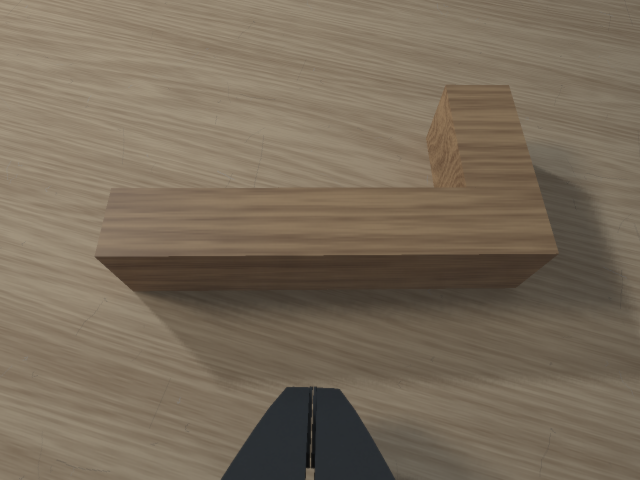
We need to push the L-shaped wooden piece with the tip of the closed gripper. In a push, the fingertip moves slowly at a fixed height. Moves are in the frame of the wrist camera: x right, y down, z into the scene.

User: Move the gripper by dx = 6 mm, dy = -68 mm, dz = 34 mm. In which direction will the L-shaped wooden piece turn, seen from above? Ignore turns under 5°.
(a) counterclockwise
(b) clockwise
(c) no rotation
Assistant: b
